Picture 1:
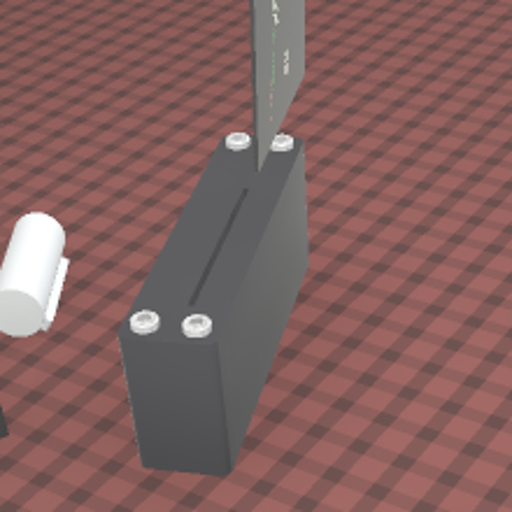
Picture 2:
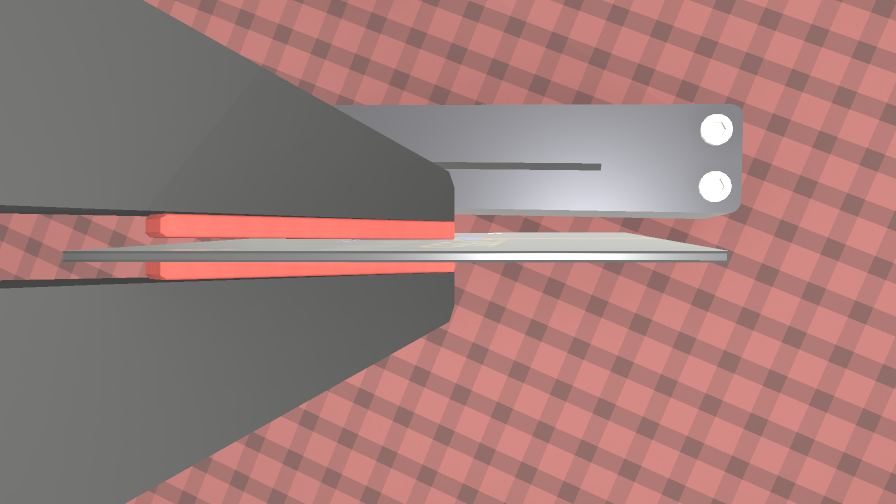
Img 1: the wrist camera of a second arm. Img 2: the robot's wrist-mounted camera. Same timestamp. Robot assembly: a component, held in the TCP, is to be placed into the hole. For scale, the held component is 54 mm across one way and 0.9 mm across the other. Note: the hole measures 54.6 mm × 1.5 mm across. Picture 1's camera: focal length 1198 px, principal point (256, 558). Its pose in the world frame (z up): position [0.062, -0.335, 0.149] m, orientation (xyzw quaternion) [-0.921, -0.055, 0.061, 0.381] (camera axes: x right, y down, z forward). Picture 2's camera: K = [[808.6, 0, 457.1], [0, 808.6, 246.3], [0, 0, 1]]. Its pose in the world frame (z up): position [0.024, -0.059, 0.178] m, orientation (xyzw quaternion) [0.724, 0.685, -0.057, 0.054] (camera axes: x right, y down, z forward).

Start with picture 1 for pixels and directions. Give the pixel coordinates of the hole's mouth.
(220, 243)
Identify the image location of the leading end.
(281, 121)
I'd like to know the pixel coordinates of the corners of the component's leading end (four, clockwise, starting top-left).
(299, 77), (303, 77), (260, 170), (255, 170)
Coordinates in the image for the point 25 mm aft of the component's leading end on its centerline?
(279, 3)
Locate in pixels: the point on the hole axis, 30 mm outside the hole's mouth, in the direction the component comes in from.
(208, 123)
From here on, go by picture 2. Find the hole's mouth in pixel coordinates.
(476, 165)
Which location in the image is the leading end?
(476, 235)
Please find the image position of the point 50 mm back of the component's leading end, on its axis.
(440, 243)
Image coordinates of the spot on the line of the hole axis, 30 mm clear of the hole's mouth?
(454, 149)
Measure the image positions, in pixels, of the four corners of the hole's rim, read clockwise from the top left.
(360, 161), (597, 163), (597, 170), (360, 168)
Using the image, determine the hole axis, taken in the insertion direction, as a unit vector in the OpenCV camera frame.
[0.16, 0.00, 0.99]
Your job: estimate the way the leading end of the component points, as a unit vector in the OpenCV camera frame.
[0.11, -0.03, 0.99]
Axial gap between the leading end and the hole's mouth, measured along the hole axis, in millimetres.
29.0 mm
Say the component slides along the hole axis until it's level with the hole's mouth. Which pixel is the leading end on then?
(493, 237)
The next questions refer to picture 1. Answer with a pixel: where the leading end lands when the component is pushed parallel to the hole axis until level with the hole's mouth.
(287, 237)
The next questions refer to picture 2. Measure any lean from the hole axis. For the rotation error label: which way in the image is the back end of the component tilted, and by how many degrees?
Right, 3°
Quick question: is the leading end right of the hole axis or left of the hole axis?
right
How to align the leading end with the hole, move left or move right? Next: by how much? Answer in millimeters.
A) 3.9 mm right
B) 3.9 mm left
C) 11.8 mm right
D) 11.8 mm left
B
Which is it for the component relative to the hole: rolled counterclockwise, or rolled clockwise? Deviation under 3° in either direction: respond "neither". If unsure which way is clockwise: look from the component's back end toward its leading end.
neither
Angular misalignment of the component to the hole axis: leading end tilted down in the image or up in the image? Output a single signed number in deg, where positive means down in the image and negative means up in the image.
-2
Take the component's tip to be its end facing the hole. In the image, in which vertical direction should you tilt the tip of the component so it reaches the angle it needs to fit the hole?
Down
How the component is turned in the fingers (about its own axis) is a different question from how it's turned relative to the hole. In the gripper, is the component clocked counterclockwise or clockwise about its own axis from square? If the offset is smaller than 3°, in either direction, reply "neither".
neither
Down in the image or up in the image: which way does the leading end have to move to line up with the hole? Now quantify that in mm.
up, 15.8 mm
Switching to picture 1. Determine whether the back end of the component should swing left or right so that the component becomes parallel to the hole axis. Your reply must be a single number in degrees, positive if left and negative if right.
3
